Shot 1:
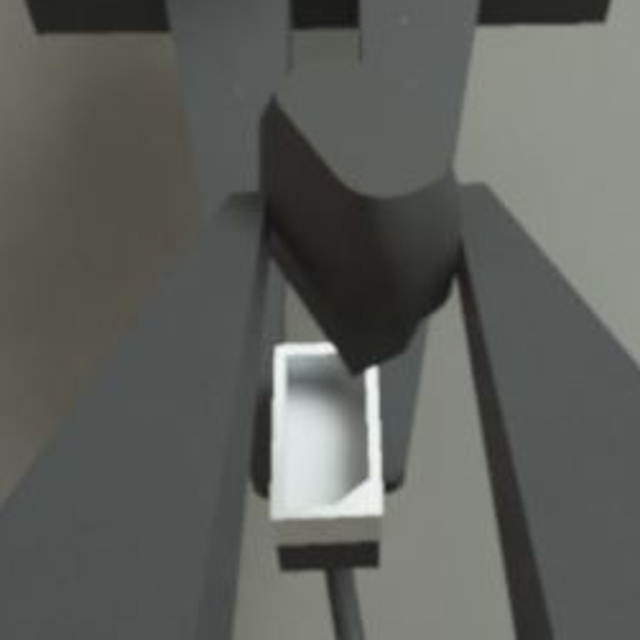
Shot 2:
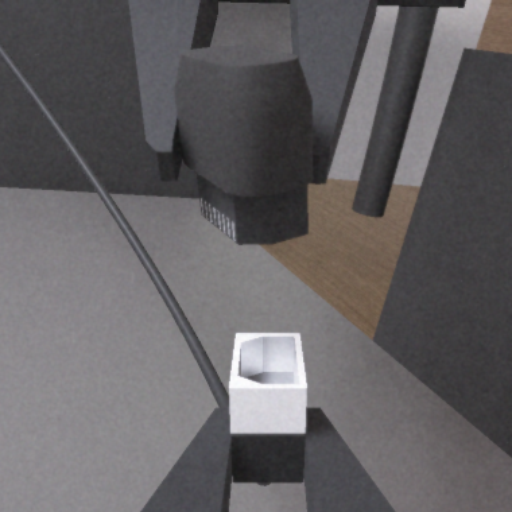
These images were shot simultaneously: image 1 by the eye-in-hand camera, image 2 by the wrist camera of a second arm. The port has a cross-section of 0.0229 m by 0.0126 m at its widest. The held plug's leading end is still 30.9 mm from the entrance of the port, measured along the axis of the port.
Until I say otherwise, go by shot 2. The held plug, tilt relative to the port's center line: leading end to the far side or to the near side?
far side

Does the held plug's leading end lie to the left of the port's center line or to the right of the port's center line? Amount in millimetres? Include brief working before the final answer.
Leading end at (248, 222), port at (267, 358)
Gap along the axis ≈ 30.9 mm
Pushed straight in, it lands at (250, 366)
Its miss has a component of 17.7 px left
Scale that way ≈ 4.64 px/mm
Offset = 17.7 / 4.64 = 3.8 mm
Final answer: left, 3.8 mm

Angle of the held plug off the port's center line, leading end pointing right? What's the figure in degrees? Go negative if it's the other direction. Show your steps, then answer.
Leading end at (248, 222)
20 mm back along its center line: (240, 111)
If it were straight, that would be at (246, 108)
The difference has a component of 5.7 px left
At about 5.81 px/mm, that's 5.7 / 5.81 = 1.0 mm
Its tail end leans asin(1.0 / 20) = 3° that way, so its leading end points right
Final answer: 3

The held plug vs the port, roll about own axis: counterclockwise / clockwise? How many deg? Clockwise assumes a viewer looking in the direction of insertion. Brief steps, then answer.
Across its leading end, its midline runs from (218, 230) to (276, 214)
Matched to the port, that would run from (215, 223) to (281, 220)
So it's rolled about 29° counterclockwise
Final answer: counterclockwise, 29°

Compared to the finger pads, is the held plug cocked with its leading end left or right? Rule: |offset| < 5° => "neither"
neither

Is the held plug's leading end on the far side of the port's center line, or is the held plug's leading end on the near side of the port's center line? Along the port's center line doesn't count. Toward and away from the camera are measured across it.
near side

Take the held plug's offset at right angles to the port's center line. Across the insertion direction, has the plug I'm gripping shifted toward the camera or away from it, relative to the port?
It has shifted toward the camera.

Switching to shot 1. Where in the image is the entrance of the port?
(326, 425)

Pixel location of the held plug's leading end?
(350, 293)

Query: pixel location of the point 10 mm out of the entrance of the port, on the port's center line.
(324, 395)

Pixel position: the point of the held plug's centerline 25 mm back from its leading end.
(358, 147)

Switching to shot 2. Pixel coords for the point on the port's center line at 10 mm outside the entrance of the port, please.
(267, 316)

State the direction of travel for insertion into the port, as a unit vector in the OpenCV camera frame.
[0.00, 0.92, 0.40]

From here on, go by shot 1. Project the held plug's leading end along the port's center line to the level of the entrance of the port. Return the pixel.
(351, 399)
